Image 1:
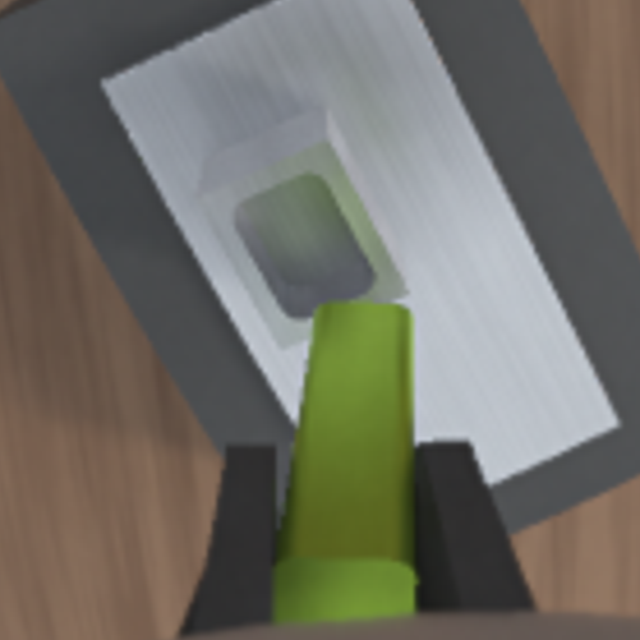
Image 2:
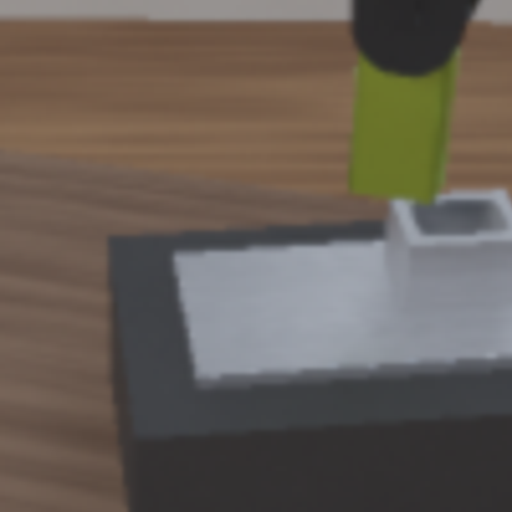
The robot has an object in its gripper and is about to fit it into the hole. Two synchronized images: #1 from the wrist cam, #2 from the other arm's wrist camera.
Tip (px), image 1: (362, 364)
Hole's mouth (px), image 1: (304, 248)
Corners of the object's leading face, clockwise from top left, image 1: (313, 301), (414, 303), (409, 423), (313, 421)
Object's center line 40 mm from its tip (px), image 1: (344, 604)
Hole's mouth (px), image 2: (458, 217)
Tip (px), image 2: (396, 185)
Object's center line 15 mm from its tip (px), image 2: (404, 104)
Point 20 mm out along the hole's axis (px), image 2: (474, 117)
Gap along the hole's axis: 8 mm
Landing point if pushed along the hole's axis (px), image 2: (391, 224)
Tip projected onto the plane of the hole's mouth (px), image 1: (358, 332)

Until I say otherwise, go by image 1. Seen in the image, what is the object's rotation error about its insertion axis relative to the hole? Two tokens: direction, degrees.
clockwise 26

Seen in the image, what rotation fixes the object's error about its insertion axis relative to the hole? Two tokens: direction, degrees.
anticlockwise 26

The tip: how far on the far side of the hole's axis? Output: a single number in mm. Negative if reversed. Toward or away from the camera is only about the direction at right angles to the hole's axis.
+11

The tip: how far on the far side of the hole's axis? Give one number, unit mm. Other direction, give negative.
+11

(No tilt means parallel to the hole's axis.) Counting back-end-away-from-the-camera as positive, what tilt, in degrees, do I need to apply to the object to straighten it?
-2 degrees

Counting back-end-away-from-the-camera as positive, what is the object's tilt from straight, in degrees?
2 degrees

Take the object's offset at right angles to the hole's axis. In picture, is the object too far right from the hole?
Yes

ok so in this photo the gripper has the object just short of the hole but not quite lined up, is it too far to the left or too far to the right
too far to the right

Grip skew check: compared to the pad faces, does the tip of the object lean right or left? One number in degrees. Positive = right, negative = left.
+5

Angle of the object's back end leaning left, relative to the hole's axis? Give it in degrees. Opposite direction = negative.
+5

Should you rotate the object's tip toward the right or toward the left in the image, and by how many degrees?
Toward the left, 5°
